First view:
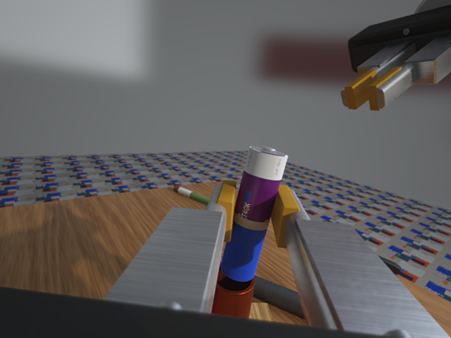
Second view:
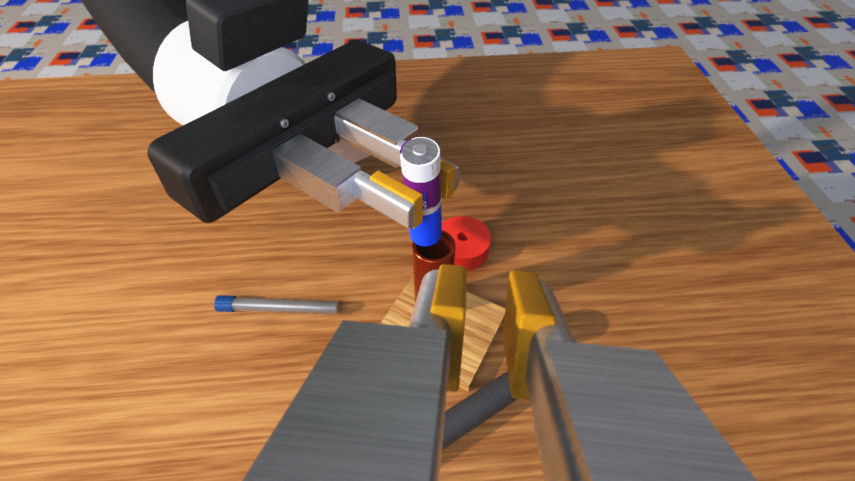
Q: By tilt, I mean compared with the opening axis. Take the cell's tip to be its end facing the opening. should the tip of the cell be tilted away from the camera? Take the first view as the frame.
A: yes
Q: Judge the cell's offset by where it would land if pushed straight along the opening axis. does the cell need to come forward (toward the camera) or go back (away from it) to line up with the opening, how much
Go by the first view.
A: back, 5 mm
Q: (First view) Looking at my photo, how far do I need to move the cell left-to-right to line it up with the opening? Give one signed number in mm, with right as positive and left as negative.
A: -2 mm
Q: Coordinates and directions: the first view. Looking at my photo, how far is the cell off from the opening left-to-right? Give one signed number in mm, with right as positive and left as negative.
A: +2 mm
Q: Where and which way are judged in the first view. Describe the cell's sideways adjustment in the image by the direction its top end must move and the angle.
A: Left, 6°
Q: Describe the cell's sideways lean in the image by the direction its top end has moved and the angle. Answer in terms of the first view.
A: Right, 6°
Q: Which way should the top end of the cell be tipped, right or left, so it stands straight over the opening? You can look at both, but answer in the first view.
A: It should be tipped left.
